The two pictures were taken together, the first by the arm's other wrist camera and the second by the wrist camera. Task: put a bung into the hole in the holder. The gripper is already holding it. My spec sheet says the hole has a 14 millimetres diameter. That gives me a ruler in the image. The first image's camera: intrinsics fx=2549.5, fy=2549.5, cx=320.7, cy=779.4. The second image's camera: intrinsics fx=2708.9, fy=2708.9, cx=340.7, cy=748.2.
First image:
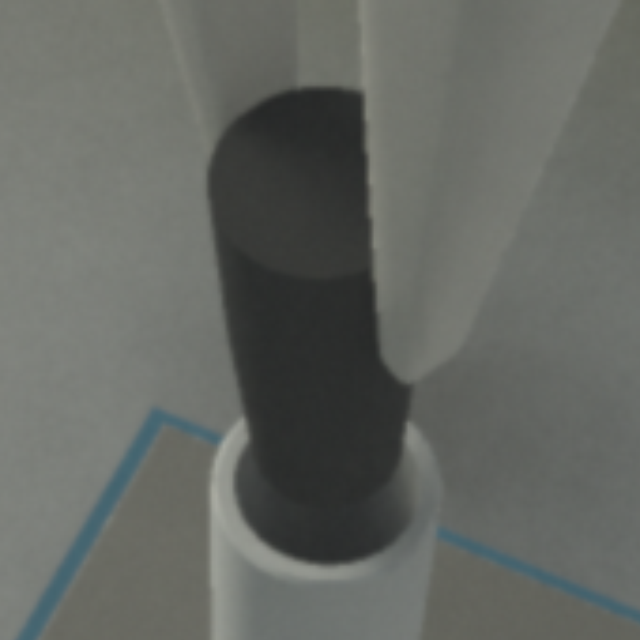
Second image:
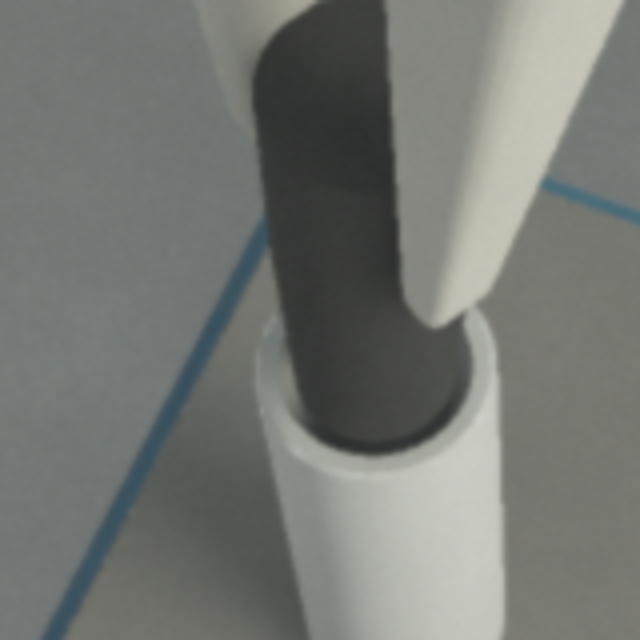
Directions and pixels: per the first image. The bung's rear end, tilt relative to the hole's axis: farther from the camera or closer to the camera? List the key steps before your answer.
Leading end at (327,440)
30 mm back along its center line: (321,205)
If it were straight, that would be at (346,184)
The difference has a component of 21.5 px closer to the camera
At about 12.9 px/mm, that's 21.5 / 12.9 = 1.7 mm
Its rear end leans asin(1.7 / 30) = 3° that way, so its leading end points farther from the camera
Answer: closer

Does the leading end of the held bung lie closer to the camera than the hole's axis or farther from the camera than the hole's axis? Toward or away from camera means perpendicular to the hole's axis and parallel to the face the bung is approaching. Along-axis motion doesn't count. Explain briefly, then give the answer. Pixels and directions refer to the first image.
The first image: leading end at (327,440), hole at (327,484)
The second image: leading end at (374,369), hole at (375,367)
Let g be the gap along the axis, d the offset away from the first image's camera, and s the offset to the right in the first image
s ≈ -0.2 mm
In the first image it looks 3.2 mm out along the axis: 0.52 g + 0.85 d = 3.2
In the second image it looks -0.1 mm out along the axis: 0.45 g - 0.88 d + 0.15 s = -0.1
Solving: g = 3.3 mm, d = 1.8 mm
Answer: farther

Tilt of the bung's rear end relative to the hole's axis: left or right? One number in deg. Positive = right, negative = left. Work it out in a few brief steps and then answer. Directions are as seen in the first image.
Leading end at (327,440)
30 mm back along its center line: (321,205)
If it were straight, that would be at (346,184)
The difference has a component of 23.6 px left
At about 15.88 px/mm, that's 23.6 / 15.88 = 1.5 mm
Its rear end leans asin(1.5 / 30) = 3° that way, so its leading end points right
Answer: -3

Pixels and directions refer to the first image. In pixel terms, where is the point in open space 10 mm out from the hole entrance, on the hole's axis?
(332,410)

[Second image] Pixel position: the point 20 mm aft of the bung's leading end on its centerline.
(372,210)

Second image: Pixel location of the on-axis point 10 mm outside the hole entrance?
(366,300)

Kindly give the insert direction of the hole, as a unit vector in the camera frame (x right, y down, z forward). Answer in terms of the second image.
[0.07, 0.32, 0.95]

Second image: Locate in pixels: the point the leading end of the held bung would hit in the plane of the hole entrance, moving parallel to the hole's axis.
(376,389)

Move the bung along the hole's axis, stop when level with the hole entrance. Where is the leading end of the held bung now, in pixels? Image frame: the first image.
(325,463)
